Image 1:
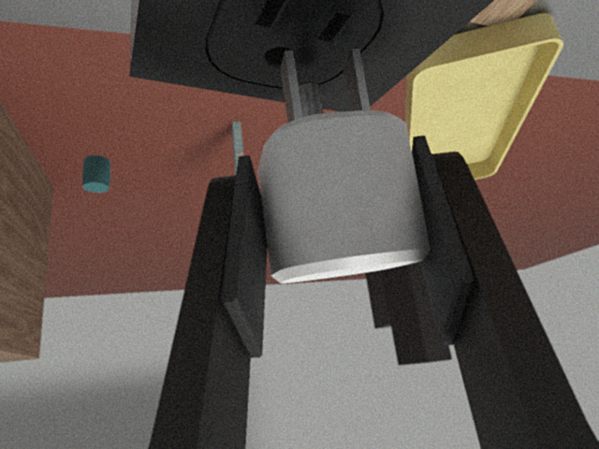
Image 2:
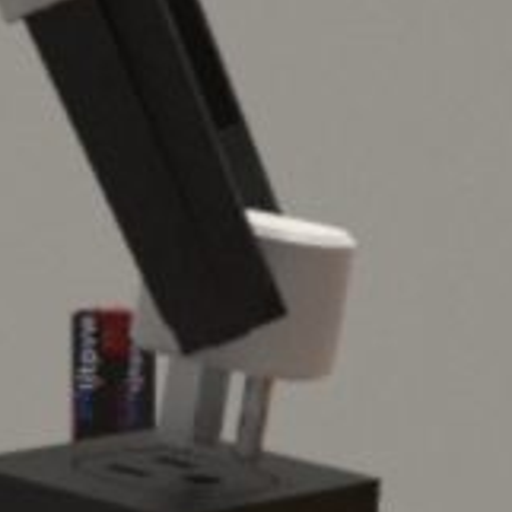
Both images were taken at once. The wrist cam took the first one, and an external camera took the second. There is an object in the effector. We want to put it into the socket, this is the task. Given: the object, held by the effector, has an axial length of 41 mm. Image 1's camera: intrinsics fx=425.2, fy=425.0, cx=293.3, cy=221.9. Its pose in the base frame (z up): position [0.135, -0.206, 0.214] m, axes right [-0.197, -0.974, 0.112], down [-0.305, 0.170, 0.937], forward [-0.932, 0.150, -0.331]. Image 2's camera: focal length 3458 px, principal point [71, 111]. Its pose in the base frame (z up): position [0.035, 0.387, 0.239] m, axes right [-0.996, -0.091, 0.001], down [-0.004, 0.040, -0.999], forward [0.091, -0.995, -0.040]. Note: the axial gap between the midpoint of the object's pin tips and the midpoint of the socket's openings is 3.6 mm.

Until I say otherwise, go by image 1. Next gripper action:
Swing the object's rear end 4° left and 5° towards the camera, pivoting on its leading end. Roll it 15° clockwise, as seen from its rear end. Move the object 3.7 mm left and 5.8 mm towards the camera. Then slide it straight in.
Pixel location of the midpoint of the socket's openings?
[291, 39]
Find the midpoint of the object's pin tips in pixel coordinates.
[313, 71]
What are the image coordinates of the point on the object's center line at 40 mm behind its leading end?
[344, 267]
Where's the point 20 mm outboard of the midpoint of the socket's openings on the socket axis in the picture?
[299, 135]
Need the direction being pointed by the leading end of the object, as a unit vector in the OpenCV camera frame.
[-0.14, -0.98, 0.16]
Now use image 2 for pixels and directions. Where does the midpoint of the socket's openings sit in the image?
[175, 472]
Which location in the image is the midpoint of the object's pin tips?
[214, 452]
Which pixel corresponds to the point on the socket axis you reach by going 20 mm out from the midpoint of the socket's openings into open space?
[184, 357]
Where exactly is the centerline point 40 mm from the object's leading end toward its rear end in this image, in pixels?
[254, 223]
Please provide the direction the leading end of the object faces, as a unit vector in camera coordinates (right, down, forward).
[-0.17, 0.98, 0.06]
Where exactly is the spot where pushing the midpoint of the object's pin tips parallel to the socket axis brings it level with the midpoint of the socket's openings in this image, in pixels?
[212, 472]
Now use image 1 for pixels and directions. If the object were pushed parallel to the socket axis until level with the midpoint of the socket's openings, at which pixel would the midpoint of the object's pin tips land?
[311, 56]
